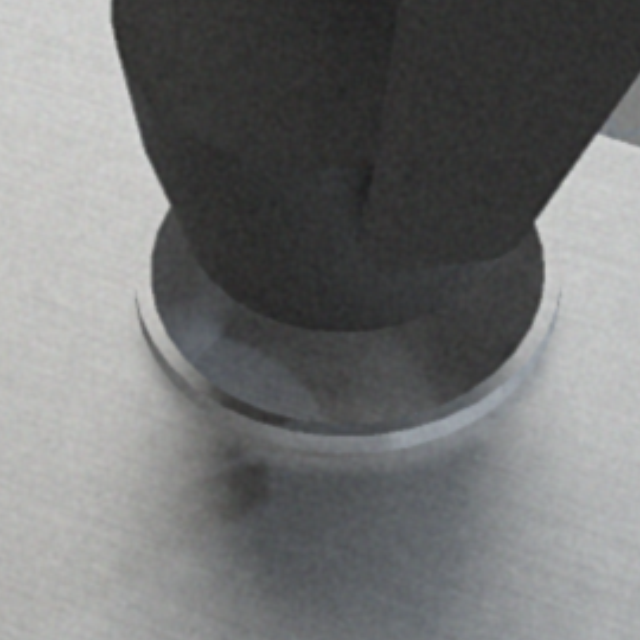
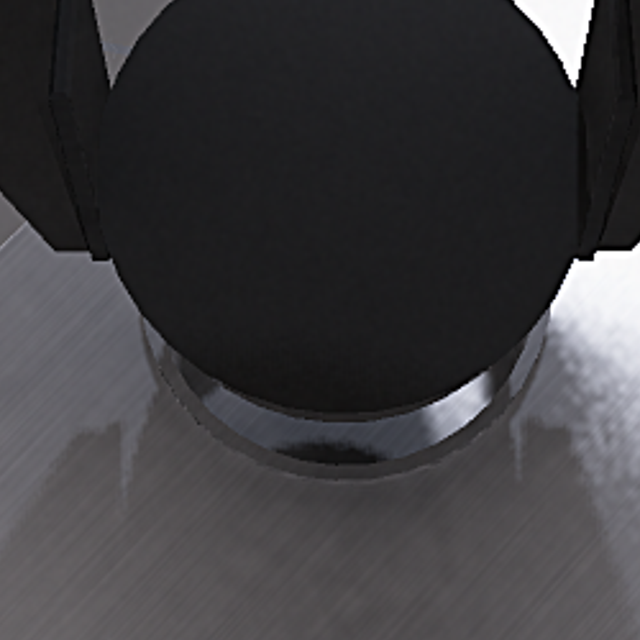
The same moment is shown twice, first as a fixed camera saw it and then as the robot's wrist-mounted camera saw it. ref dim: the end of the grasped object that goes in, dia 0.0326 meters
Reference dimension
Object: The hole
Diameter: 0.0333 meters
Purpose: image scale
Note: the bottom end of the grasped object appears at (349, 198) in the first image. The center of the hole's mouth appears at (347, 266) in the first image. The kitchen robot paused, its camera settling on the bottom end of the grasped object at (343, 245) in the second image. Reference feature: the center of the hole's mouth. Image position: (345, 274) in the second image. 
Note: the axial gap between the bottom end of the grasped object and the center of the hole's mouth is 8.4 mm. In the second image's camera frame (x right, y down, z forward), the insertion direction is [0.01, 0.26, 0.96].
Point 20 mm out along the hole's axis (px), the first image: (346, 103)
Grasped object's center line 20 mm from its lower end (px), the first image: (338, 31)
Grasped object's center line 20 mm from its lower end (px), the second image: (343, 182)
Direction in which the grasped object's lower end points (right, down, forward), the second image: [0.00, 0.22, 0.98]
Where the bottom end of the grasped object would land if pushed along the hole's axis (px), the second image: (344, 271)
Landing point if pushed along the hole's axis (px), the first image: (349, 264)
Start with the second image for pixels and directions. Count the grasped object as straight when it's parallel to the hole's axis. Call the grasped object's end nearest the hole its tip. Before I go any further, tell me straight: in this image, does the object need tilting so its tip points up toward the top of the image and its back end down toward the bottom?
No
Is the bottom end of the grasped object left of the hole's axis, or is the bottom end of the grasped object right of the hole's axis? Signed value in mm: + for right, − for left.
0
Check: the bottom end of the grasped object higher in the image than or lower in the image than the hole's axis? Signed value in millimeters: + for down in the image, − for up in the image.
0
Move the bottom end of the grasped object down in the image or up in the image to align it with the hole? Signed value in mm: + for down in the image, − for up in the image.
0
